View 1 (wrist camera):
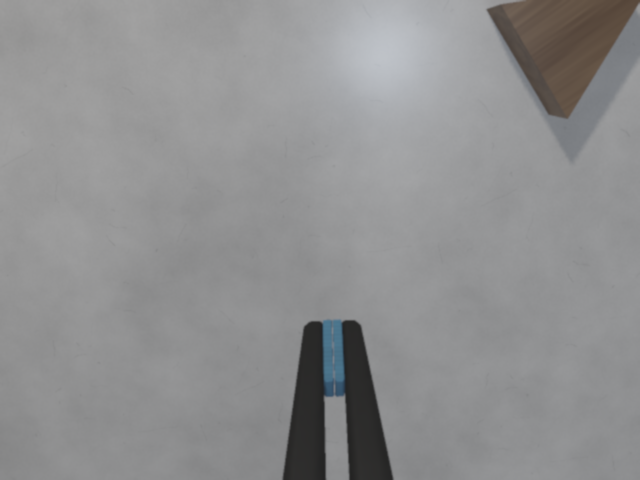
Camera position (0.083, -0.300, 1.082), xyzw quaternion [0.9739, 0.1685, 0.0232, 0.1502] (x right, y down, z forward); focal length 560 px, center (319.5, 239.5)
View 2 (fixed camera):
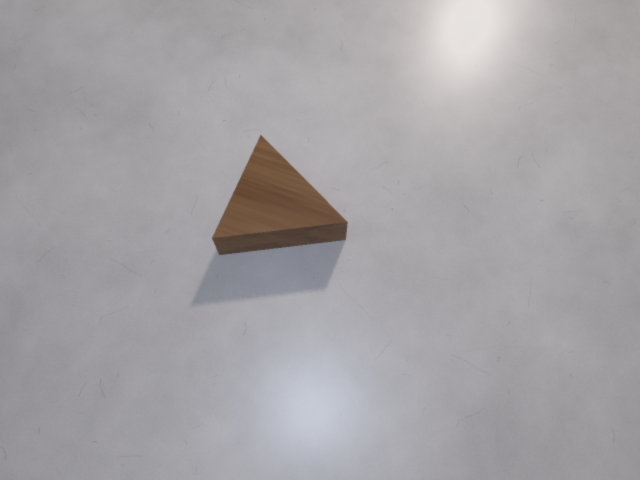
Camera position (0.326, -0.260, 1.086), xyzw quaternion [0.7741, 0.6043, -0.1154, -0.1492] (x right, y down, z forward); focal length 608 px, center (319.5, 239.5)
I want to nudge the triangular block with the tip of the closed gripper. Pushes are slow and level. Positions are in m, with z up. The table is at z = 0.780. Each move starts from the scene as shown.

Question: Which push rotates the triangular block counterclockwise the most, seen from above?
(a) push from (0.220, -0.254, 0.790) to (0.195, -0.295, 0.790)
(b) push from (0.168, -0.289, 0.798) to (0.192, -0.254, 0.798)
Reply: (b)

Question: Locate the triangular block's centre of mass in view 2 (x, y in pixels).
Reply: (275, 206)

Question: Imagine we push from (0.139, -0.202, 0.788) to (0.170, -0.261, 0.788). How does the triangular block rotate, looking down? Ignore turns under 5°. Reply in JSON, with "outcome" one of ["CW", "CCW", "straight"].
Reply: {"outcome": "CCW"}

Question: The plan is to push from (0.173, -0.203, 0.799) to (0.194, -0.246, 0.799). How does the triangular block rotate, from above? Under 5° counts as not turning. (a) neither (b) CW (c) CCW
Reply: b

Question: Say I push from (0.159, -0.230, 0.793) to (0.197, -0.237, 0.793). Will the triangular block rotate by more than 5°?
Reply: Yes

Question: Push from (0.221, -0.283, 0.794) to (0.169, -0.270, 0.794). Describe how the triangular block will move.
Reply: It slides, and turns clockwise by about 55° (seen from above).

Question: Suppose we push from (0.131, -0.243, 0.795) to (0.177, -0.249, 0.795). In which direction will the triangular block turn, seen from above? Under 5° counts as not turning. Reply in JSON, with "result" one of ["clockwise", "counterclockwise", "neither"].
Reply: {"result": "counterclockwise"}

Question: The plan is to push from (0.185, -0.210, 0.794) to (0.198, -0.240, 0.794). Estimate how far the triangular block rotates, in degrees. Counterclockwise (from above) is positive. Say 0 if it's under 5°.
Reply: -25

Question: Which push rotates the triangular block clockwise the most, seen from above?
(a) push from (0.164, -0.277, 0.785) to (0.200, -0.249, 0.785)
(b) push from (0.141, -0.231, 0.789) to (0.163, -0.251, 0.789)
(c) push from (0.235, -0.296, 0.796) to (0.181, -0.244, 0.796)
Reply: (c)
